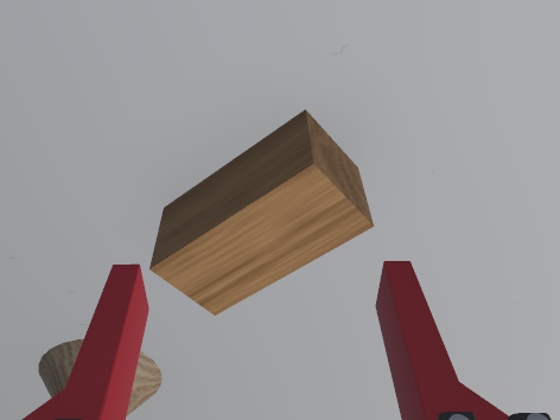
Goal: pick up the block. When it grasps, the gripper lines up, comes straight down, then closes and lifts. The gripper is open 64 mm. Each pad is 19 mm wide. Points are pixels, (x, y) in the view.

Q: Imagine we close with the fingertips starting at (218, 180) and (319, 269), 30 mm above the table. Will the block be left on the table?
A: No
